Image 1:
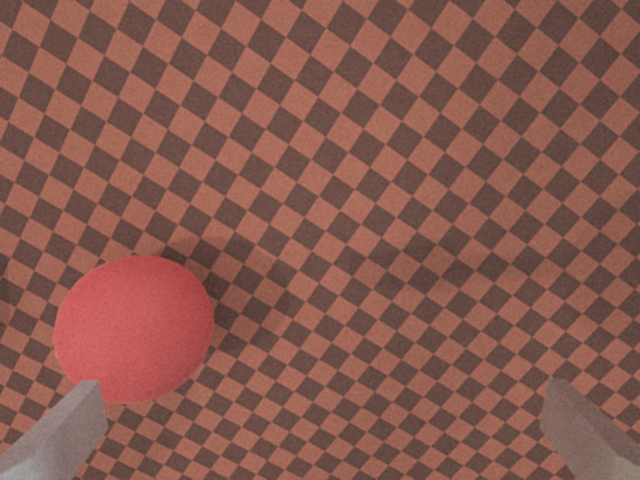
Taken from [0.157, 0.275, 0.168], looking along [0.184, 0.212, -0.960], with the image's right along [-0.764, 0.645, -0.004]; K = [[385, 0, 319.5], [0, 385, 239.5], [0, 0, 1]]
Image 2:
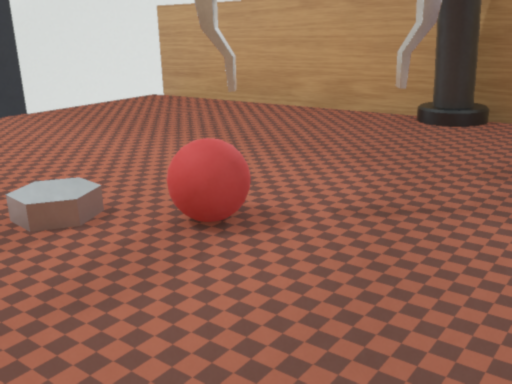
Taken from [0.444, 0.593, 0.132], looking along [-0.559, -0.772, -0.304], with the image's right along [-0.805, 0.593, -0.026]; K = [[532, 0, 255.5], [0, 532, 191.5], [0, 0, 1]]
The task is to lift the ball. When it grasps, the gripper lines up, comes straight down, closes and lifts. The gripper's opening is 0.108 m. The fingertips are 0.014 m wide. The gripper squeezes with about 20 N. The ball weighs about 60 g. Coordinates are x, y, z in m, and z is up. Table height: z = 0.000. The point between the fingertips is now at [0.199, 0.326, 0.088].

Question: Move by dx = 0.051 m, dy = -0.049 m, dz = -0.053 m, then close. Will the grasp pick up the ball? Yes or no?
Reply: Yes
